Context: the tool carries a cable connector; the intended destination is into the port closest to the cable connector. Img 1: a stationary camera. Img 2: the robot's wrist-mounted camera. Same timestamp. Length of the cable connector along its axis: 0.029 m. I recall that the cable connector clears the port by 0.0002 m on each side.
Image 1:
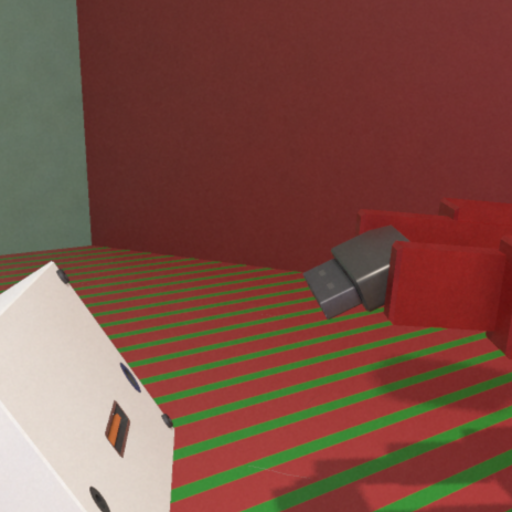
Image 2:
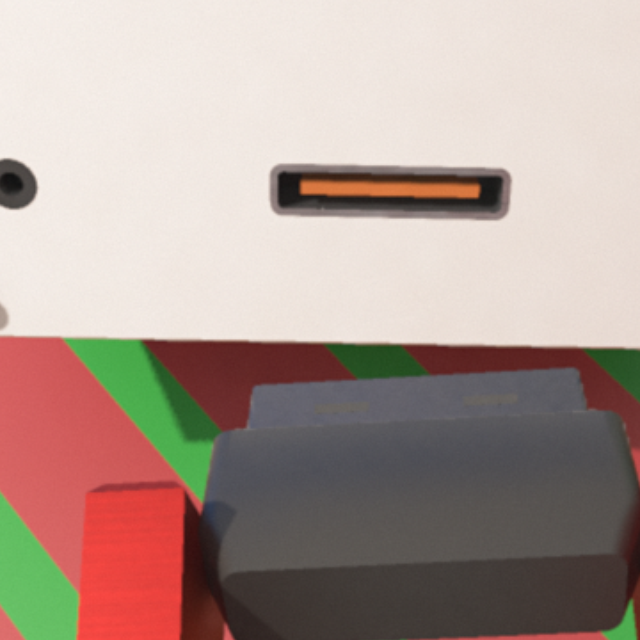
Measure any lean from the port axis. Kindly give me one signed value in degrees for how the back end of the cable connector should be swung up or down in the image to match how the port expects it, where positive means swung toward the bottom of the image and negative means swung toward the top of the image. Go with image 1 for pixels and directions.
-7°
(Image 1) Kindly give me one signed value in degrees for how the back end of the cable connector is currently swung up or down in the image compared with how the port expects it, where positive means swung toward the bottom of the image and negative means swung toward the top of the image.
+7°
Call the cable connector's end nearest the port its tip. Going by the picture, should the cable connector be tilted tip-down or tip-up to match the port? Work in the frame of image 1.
tip-down
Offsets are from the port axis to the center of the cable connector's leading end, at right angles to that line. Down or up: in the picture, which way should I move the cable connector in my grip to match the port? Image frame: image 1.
down
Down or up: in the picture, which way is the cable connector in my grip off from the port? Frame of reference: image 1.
up
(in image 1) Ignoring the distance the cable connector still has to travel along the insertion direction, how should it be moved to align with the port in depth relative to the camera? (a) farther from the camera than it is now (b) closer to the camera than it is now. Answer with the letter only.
b
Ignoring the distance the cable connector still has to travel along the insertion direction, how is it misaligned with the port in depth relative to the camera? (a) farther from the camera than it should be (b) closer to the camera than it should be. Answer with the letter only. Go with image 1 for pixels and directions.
a
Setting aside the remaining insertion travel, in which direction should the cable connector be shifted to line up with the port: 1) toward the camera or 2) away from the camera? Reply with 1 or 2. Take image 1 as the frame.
1
